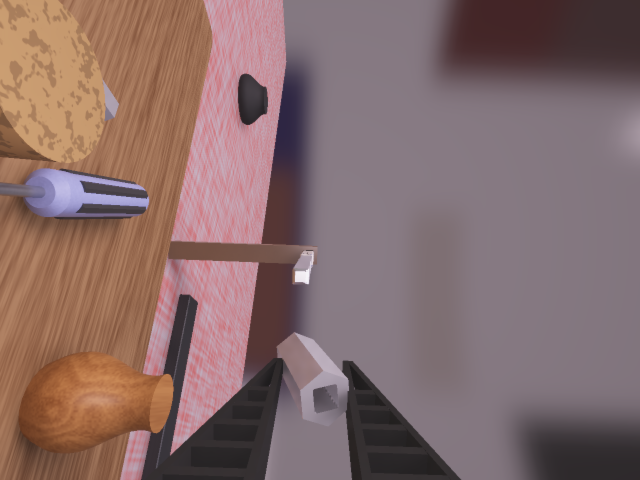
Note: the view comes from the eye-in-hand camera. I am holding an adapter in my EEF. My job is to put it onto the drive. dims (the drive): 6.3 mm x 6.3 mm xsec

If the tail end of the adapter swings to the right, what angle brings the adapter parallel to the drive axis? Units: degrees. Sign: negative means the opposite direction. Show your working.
Leading end at (295, 353)
30 mm back along its center line: (321, 391)
If it were straight, that would be at (289, 391)
The difference has a component of 31.9 px to the right
At about 3.66 px/mm, that's 31.9 / 3.66 = 8.7 mm
Its tail end leans asin(8.7 / 30) = 17° that way, so its leading end points to the left
=> -17
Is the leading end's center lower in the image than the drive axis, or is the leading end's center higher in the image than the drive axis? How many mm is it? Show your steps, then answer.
Leading end at (295, 353), drive at (300, 276)
Gap along the axis ≈ 12.1 mm
Pushed straight on, it lands at (297, 342)
Its miss has a component of 65.5 px toward the bottom of the picture
Scale that way ≈ 2.56 px/mm
Offset = 65.5 / 2.56 = 25.6 mm
=> 25.6 mm lower
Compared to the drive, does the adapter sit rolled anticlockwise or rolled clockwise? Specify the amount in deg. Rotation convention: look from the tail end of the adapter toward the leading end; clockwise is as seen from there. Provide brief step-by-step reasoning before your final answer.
Across its leading end, its midline runs from (277, 356) to (313, 349)
Matched to the drive, that would run from (277, 354) to (313, 351)
So it's rolled about 8° anticlockwise
=> 8° anticlockwise
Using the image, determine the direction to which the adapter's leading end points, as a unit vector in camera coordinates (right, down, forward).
[-0.30, -0.05, 0.95]
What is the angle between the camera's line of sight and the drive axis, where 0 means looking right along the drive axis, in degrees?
8
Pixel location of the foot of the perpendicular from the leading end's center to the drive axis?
(298, 281)
